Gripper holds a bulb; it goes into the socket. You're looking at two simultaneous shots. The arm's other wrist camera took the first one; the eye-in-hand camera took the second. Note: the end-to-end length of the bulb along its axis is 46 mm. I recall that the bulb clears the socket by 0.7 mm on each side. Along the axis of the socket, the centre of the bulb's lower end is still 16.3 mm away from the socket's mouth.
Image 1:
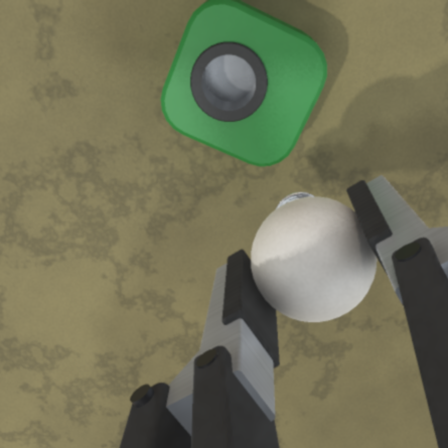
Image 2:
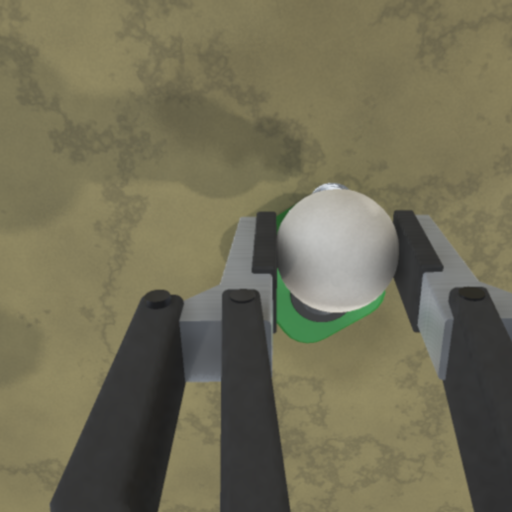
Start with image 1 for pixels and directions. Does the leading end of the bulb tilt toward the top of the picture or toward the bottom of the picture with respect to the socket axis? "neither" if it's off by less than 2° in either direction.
neither
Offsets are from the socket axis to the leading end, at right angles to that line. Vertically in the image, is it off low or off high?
Low
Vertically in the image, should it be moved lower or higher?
Higher
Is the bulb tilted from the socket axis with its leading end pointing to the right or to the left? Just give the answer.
Left
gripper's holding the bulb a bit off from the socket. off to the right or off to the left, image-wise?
to the right
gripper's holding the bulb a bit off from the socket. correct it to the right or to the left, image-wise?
to the left
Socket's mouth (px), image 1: [228, 83]
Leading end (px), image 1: [299, 214]
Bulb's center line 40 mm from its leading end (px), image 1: [317, 275]
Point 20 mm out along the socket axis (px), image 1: [226, 96]
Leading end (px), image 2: [331, 204]
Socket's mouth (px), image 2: [322, 295]
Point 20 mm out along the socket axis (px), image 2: [326, 326]
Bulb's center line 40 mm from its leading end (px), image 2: [338, 266]
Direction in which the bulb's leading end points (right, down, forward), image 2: [0.05, -0.44, 0.89]
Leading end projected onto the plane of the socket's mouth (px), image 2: [328, 186]
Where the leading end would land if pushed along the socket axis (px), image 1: [295, 195]
